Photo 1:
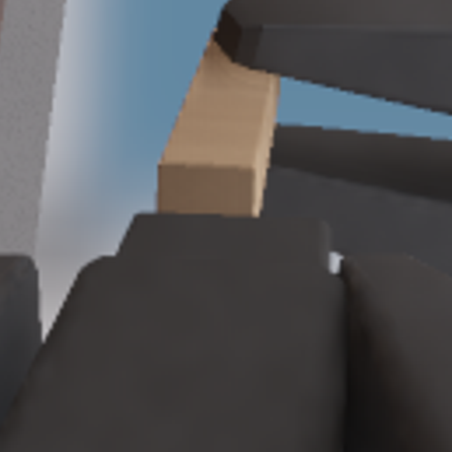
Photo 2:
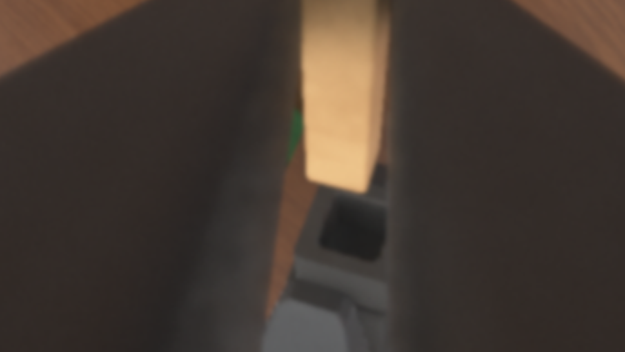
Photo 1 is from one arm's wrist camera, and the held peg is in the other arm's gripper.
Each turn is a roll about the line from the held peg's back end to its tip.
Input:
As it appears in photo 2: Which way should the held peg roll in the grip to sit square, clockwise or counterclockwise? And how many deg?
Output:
13.2° counterclockwise
